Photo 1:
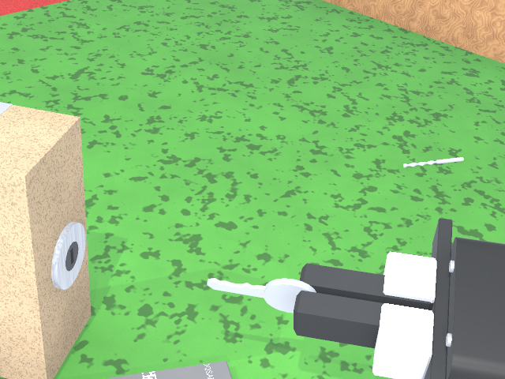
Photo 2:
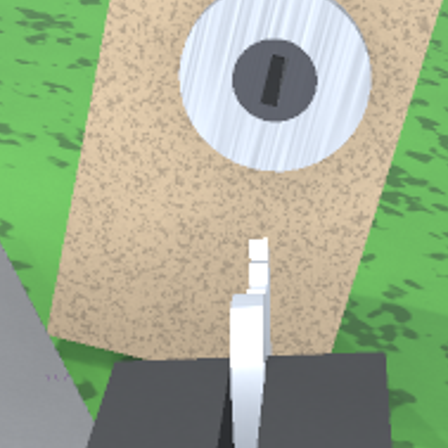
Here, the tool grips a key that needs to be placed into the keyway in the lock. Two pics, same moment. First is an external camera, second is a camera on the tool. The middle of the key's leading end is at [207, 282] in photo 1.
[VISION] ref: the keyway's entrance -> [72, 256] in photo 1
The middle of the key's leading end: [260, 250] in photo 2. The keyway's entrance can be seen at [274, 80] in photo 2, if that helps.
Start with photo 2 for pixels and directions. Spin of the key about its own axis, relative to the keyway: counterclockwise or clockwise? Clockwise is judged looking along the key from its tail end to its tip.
Counterclockwise
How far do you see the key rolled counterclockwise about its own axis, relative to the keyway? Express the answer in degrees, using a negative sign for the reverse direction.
+18
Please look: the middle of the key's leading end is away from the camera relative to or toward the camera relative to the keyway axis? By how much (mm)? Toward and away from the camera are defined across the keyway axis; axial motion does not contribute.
Away, 1 mm
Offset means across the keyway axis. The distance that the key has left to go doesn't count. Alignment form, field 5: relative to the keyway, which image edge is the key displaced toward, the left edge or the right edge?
Right edge
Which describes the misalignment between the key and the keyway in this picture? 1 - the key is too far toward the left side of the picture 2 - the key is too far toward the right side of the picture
2
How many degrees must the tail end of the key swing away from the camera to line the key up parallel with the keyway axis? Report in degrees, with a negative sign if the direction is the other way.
0
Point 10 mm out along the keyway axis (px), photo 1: [93, 260]
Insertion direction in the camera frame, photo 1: [-0.97, -0.18, 0.13]
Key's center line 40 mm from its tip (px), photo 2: [255, 436]
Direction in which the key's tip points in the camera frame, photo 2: [0.01, -0.52, 0.85]
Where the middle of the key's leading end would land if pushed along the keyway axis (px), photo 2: [285, 86]
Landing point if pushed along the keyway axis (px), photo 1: [73, 254]
